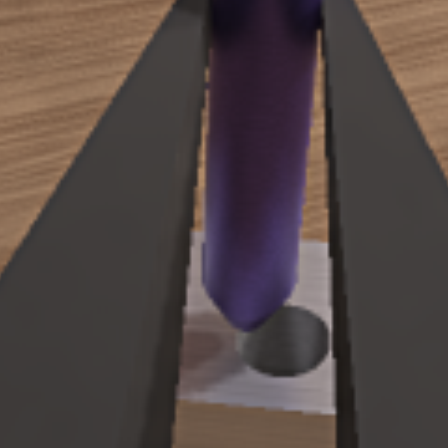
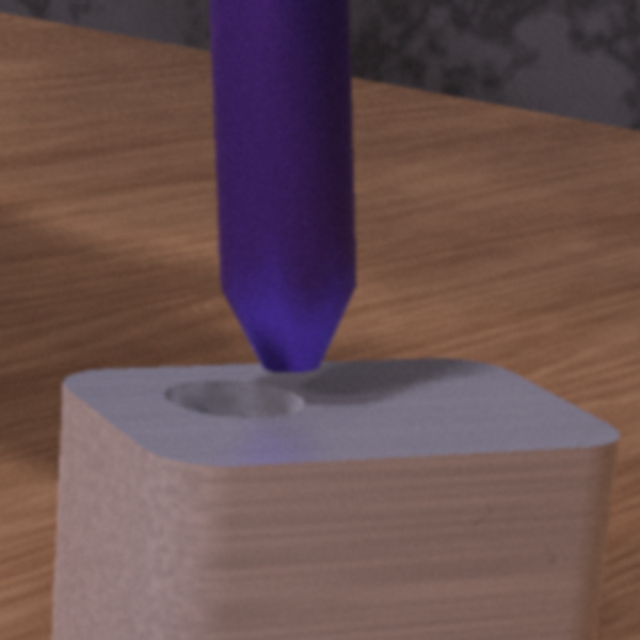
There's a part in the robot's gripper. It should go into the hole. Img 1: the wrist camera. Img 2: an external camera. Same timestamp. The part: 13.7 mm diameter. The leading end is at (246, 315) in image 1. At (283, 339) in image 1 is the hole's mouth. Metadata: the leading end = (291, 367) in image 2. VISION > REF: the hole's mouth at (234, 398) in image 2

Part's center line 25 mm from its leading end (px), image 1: (254, 190)

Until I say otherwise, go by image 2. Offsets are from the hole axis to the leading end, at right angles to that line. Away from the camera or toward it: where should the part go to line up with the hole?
Toward it

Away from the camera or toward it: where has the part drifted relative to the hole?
Away from it
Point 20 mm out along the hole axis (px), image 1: (283, 232)
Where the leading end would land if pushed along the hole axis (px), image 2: (289, 398)
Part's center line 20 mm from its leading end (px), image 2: (284, 168)
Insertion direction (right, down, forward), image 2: [-0.09, 0.94, 0.34]
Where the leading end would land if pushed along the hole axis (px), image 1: (246, 332)

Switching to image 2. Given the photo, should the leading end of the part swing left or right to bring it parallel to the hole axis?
Left

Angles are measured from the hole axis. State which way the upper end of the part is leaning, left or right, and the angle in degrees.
Left, 6 degrees

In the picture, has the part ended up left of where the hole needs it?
No
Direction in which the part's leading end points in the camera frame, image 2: [0.02, 0.96, 0.29]
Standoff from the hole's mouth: 3 mm
